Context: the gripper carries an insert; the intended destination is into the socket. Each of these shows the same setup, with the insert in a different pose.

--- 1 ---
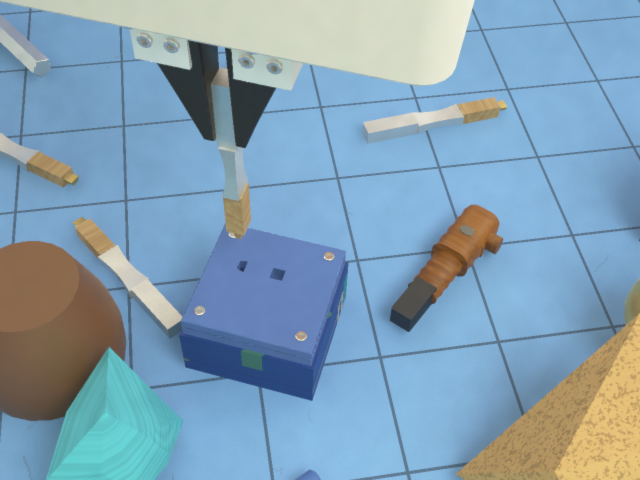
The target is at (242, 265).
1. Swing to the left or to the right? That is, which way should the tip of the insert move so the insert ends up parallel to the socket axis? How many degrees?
0.0°

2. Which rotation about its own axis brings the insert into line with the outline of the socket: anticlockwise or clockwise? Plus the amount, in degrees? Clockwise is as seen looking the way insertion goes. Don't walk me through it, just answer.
0.0°

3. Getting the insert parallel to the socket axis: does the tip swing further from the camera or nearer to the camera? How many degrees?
0.0°

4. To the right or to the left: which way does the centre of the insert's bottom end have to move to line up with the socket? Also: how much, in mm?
0.0 mm

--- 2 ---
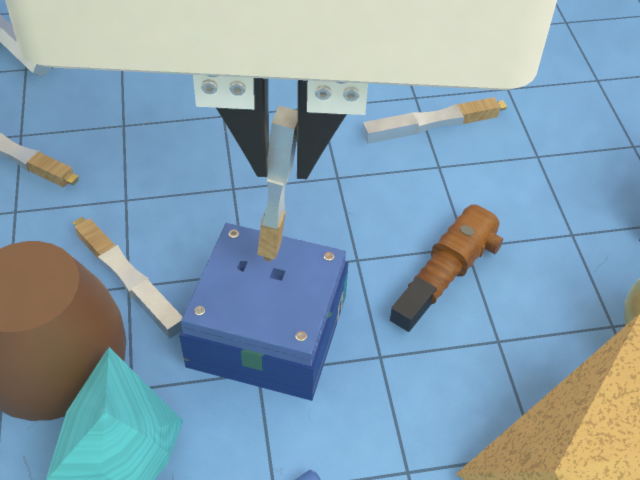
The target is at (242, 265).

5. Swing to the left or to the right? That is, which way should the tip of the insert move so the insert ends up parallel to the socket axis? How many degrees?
Right, 5.5°

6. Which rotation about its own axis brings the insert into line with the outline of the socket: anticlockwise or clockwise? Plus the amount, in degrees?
Clockwise, 1.3°

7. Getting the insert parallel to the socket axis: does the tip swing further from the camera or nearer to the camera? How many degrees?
Nearer, 2.8°

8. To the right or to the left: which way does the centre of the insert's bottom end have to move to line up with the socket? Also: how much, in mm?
Left, 10.2 mm

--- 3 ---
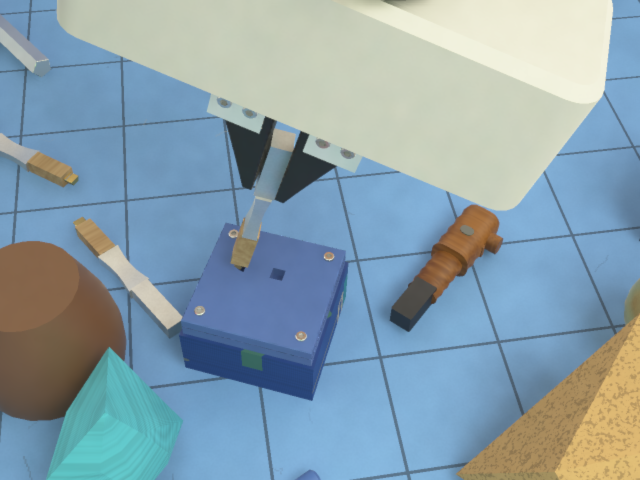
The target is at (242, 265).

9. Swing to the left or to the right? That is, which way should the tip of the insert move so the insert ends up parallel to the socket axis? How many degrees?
Right, 13.7°

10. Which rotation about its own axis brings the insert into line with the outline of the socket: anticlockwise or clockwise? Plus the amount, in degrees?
Clockwise, 10.4°

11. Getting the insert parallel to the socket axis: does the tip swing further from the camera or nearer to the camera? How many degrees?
Nearer, 5.6°

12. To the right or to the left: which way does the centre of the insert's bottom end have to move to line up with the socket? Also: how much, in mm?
Right, 1.4 mm

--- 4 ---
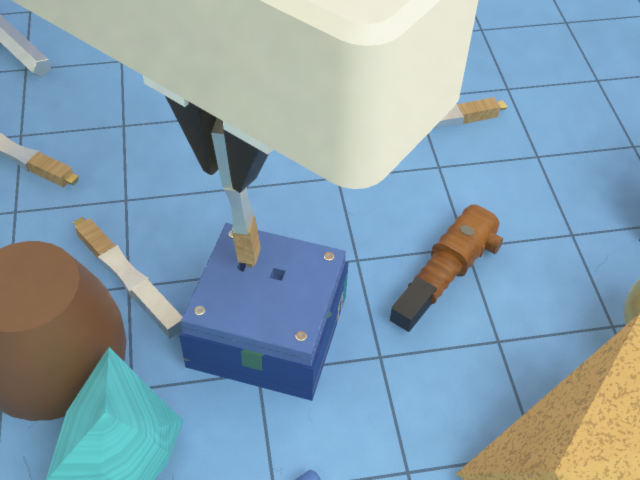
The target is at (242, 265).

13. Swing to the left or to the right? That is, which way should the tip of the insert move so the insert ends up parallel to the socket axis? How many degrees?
Left, 3.7°

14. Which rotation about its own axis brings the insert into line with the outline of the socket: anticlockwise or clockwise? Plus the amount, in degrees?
Clockwise, 4.3°

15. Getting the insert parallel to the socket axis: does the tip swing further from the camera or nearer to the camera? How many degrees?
Nearer, 1.4°

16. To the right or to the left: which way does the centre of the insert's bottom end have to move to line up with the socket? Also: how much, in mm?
Left, 3.4 mm

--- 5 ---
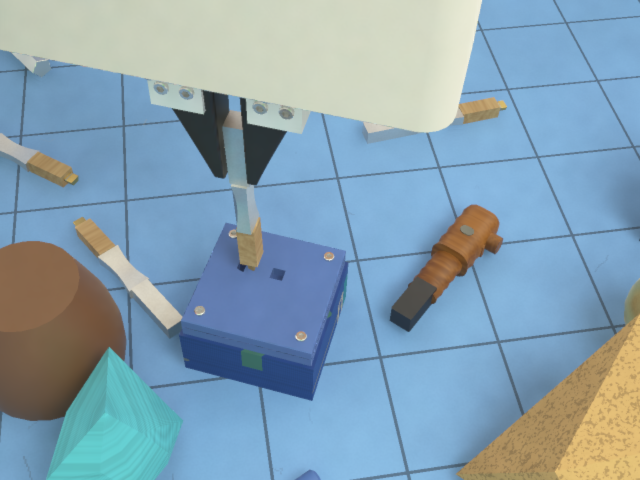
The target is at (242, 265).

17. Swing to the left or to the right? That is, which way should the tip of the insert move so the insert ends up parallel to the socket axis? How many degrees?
Left, 1.5°

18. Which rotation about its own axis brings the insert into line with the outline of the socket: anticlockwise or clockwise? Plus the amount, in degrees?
Clockwise, 1.0°

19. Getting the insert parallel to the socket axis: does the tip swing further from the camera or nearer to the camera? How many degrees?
Further, 1.9°

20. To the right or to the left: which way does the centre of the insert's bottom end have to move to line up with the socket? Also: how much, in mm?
Left, 4.1 mm

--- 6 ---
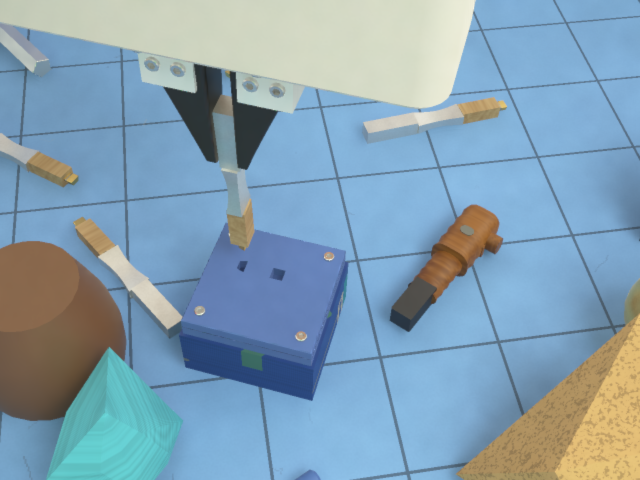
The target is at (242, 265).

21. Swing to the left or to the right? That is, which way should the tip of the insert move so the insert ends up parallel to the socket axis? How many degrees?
Left, 1.2°

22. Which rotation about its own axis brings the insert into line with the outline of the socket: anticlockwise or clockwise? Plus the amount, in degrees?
0.0°

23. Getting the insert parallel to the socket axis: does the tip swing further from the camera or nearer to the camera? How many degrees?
Nearer, 2.7°

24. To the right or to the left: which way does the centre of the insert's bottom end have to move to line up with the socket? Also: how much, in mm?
Left, 1.1 mm

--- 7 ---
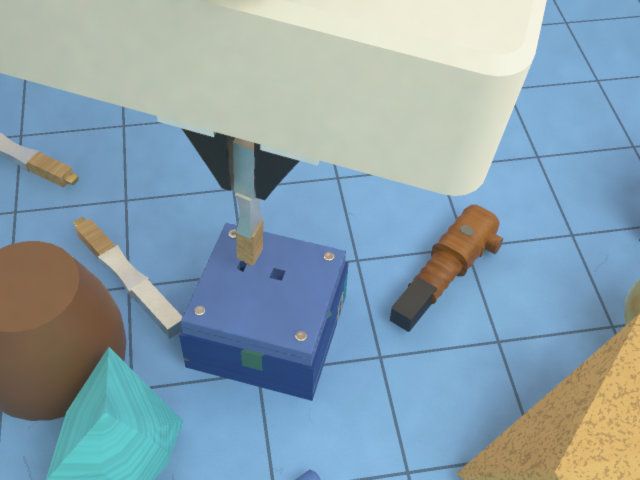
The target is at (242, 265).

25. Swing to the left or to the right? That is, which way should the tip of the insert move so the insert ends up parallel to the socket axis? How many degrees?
Right, 1.7°

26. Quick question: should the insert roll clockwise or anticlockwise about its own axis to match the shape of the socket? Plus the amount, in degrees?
Anticlockwise, 7.9°

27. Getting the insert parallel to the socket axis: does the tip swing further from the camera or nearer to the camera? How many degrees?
Nearer, 7.8°

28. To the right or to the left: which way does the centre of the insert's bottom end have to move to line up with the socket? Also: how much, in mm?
Left, 3.2 mm

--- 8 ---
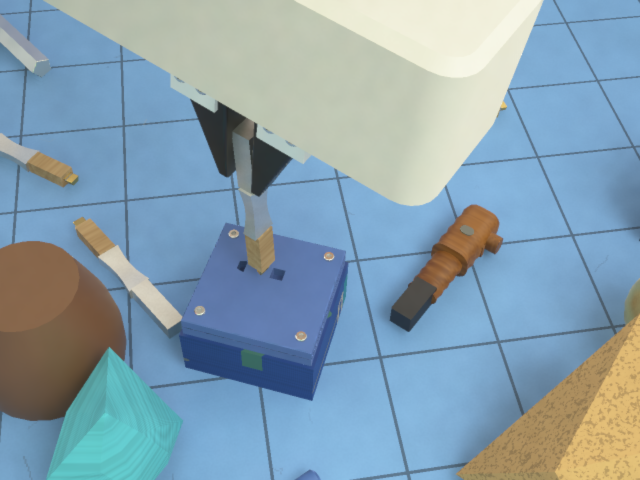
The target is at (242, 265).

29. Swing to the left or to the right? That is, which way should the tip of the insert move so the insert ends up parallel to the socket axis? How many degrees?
Left, 1.7°

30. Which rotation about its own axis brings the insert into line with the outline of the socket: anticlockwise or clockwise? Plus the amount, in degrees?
Anticlockwise, 21.3°

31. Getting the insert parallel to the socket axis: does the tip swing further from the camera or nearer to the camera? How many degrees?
Further, 0.6°

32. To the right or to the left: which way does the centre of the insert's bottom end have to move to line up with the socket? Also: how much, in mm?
Left, 7.8 mm
